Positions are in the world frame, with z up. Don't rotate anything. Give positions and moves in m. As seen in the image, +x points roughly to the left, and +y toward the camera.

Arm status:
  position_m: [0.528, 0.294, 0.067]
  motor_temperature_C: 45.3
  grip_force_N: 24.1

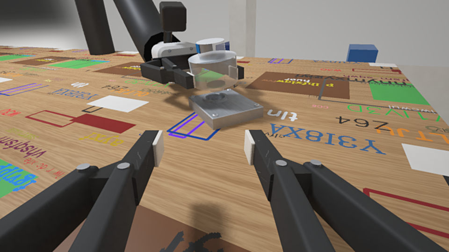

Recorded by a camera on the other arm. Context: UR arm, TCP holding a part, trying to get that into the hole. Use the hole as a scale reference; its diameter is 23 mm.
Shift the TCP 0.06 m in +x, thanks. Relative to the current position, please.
[0.060, 0.000, 0.000]
